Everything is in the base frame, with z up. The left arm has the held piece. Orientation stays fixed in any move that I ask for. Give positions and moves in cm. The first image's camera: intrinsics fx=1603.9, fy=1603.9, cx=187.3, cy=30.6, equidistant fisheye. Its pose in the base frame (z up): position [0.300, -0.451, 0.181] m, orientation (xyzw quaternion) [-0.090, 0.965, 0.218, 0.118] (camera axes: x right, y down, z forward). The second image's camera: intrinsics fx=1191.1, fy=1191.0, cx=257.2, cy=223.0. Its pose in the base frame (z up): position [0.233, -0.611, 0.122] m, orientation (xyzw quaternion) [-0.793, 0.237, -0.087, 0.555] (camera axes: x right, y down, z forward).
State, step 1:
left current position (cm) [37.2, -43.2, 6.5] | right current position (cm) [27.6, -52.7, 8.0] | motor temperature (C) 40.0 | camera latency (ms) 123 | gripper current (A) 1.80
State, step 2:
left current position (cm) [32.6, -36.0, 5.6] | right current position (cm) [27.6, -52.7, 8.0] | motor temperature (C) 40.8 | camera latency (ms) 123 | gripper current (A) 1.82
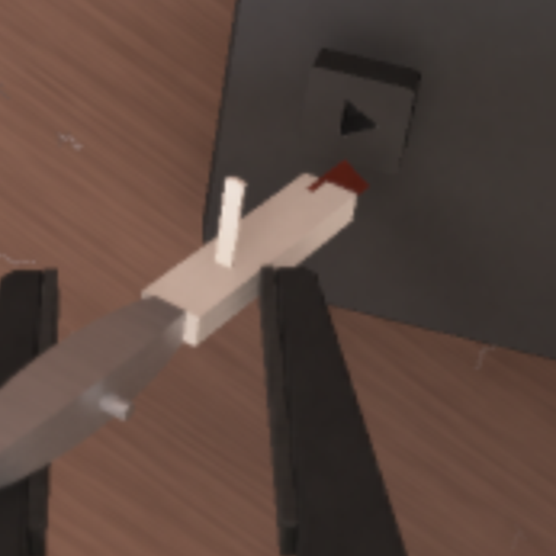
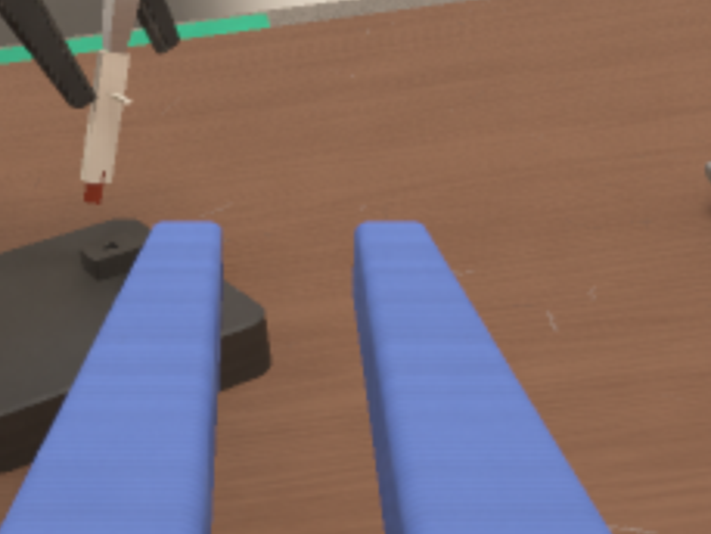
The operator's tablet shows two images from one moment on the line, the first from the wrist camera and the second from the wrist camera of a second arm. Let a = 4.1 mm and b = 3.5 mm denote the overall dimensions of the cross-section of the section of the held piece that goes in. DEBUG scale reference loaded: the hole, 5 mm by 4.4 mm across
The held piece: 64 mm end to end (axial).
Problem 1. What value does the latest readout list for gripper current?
1.82 A
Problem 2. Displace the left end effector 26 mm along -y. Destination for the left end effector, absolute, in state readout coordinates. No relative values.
[32.6, -38.6, 5.6]
